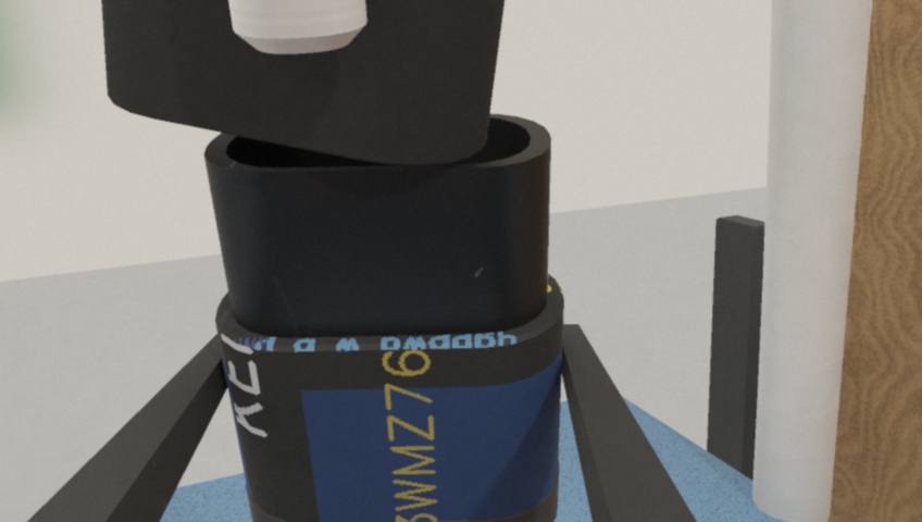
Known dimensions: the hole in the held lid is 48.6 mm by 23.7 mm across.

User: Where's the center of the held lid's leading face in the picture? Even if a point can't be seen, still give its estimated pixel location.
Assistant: (299, 114)
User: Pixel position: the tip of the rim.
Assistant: (379, 140)
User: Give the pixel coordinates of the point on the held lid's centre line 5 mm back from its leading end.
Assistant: (300, 78)
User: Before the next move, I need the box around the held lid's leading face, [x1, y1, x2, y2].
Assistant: [108, 74, 486, 166]
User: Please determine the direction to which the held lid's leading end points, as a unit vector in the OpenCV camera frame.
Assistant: [-0.12, 0.90, 0.42]
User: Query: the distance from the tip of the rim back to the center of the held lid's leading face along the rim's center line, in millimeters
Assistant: 3.7 mm
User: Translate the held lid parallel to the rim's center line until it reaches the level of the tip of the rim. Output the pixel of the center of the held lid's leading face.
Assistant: (302, 140)
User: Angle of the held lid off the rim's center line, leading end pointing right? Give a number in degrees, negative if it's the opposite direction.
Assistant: -8
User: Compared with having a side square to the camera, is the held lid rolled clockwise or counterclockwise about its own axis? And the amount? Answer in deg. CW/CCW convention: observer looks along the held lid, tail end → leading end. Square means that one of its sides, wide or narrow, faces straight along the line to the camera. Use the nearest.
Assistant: Clockwise, 24°
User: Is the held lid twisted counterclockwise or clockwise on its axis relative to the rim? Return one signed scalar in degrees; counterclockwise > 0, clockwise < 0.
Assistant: -14
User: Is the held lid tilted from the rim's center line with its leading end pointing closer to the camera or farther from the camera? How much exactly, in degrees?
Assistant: Closer, 1°
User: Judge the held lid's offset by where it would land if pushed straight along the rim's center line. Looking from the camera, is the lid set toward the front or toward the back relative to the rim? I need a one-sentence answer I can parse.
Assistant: It is set toward the back.
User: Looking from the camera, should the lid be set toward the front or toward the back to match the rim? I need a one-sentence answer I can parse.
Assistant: It should be set toward the front.
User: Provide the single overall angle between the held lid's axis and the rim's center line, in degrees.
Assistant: 8°
